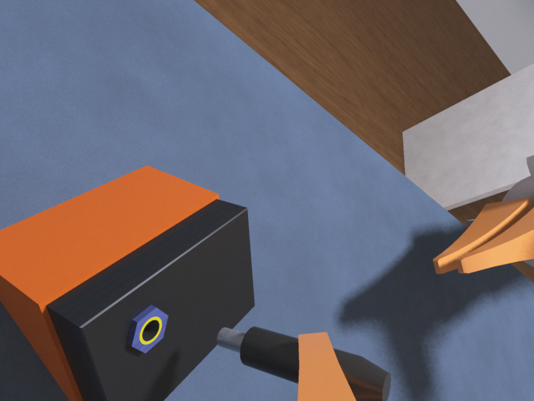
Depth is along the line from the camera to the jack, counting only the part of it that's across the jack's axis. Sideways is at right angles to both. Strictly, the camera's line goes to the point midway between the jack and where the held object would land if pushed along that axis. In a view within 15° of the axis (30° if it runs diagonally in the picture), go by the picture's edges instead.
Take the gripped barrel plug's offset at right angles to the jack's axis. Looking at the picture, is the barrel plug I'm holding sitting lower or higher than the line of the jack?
higher

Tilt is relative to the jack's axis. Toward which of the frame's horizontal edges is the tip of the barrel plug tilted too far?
Toward the bottom edge

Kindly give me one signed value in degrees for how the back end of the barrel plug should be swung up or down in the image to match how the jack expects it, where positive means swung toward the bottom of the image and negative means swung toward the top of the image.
+7°

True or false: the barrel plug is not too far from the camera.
False

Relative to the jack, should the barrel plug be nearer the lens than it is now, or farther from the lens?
Nearer

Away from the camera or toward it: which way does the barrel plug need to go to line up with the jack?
toward

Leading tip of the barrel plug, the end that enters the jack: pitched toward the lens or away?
Away
